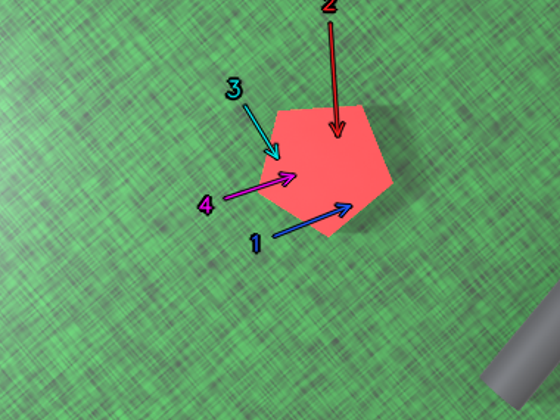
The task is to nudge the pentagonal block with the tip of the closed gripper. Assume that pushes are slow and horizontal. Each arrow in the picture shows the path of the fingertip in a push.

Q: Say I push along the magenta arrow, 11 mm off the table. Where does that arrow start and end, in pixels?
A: From [225, 198] to [293, 175]

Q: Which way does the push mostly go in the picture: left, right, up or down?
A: right

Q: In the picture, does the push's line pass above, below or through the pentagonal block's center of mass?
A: Through it

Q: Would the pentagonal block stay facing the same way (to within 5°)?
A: Yes.
